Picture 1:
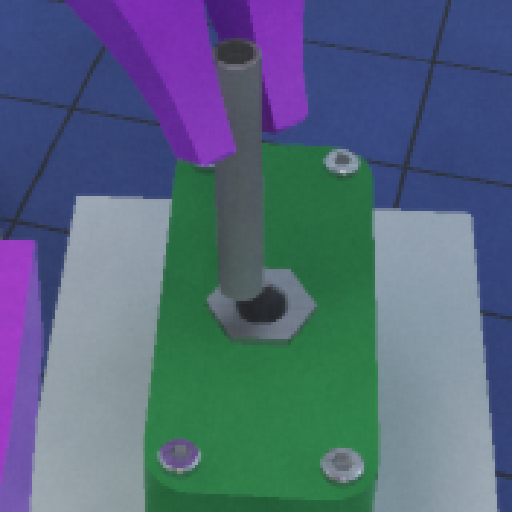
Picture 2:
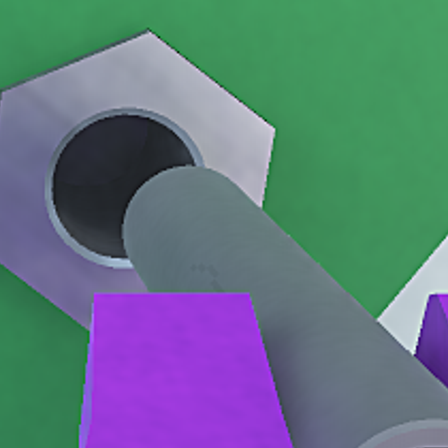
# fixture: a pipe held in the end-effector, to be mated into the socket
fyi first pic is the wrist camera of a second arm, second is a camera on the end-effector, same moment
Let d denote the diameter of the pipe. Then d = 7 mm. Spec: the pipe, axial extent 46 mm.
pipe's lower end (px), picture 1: (241, 285)
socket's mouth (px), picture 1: (261, 302)
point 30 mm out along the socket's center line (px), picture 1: (266, 161)
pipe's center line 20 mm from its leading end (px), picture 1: (239, 191)
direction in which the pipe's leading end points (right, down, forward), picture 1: [0.05, 0.74, 0.68]
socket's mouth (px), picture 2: (125, 188)
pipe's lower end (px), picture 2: (188, 230)
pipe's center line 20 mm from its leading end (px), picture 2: (263, 323)
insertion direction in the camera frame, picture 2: [0.03, -0.18, 0.98]
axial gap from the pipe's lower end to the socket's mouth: 4.3 mm
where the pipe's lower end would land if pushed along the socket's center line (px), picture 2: (177, 215)
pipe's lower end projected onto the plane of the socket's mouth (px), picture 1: (240, 304)
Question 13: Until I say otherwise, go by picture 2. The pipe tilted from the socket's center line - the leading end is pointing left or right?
left
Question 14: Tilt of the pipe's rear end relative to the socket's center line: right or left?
right
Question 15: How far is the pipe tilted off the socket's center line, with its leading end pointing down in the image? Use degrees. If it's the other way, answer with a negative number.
-1
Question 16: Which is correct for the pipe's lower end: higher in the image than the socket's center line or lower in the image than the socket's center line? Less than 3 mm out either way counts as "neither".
neither
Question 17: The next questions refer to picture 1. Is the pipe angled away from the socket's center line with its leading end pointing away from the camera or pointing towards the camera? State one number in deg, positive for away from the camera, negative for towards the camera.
0
